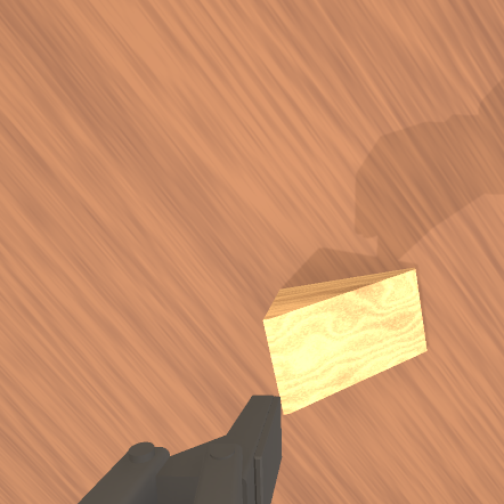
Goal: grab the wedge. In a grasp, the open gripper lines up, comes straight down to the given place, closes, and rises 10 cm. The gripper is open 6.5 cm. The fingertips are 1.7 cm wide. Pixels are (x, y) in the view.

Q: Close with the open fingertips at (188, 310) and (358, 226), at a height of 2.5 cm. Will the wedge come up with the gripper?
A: No
